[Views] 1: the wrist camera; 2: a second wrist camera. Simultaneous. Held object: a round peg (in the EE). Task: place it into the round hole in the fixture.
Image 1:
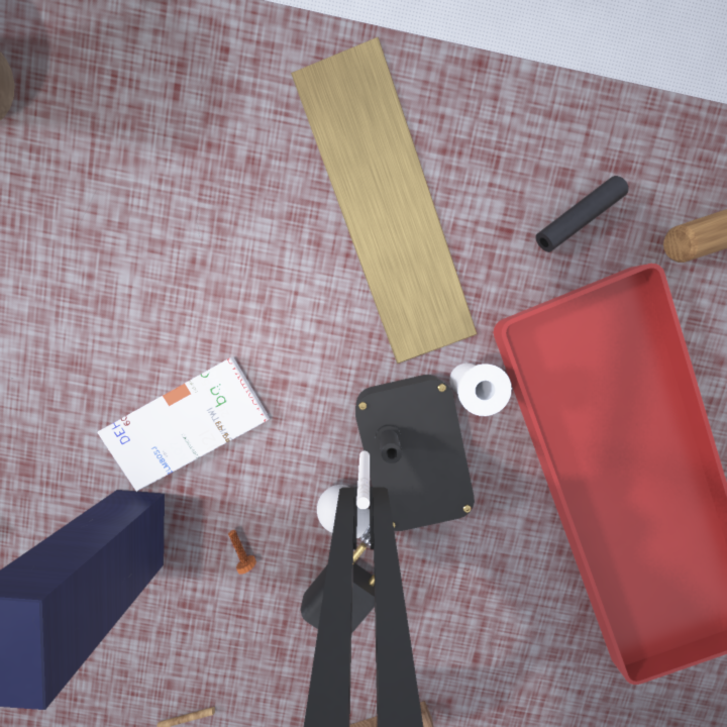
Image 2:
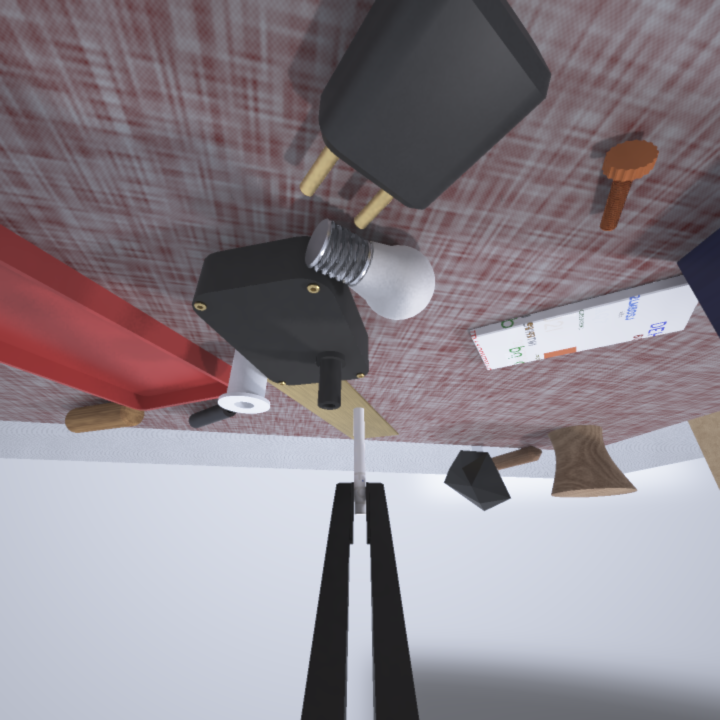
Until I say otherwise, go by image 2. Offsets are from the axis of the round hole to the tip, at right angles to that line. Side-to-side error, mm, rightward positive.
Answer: 13.4 mm

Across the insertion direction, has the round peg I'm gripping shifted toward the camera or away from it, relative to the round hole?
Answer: It has shifted toward the camera.

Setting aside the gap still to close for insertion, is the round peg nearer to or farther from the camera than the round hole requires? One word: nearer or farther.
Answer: nearer
